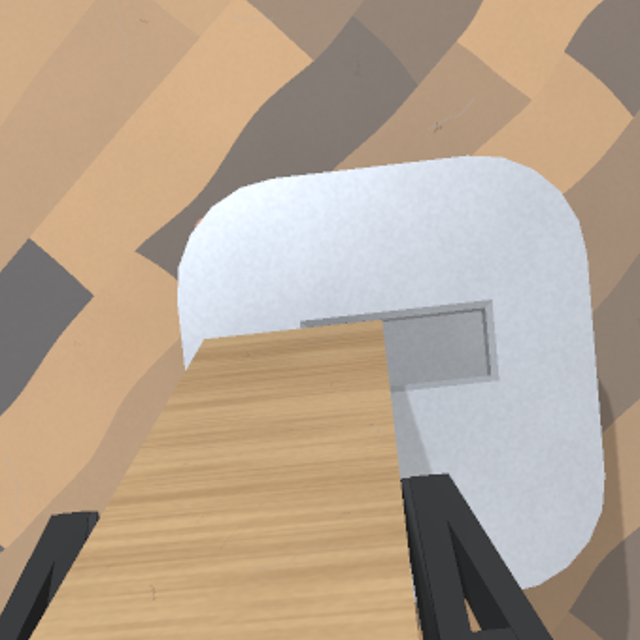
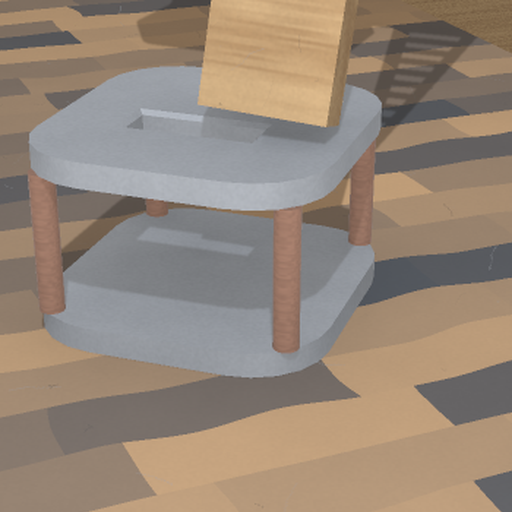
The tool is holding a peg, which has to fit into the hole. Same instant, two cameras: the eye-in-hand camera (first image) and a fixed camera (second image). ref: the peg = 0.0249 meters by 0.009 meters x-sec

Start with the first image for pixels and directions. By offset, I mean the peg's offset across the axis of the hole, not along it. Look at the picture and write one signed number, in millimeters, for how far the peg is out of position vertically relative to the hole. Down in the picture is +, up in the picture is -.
+1.7 mm
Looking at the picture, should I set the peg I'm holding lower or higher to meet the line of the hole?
higher
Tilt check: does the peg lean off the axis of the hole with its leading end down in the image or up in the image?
Up
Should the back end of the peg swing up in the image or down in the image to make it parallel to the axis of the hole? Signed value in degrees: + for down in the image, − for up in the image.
-16
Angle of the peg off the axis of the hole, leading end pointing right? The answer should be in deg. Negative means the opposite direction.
1
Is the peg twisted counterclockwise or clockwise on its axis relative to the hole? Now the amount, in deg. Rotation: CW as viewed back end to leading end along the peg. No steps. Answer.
0°
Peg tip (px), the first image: (296, 361)
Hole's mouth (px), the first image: (399, 350)
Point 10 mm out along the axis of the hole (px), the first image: (404, 344)
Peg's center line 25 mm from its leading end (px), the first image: (287, 404)
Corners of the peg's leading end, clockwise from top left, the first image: (204, 339), (382, 319), (387, 383), (213, 401)
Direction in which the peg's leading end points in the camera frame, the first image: [0.06, -0.38, 0.92]
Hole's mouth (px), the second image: (194, 125)
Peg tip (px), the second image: (268, 115)
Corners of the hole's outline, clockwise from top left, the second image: (121, 125), (142, 110), (266, 125), (249, 141)
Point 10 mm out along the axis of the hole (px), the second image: (193, 73)
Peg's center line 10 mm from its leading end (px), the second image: (276, 60)
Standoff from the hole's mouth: 3.6 mm
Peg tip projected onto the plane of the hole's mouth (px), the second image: (268, 134)
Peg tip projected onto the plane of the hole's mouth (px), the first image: (296, 363)
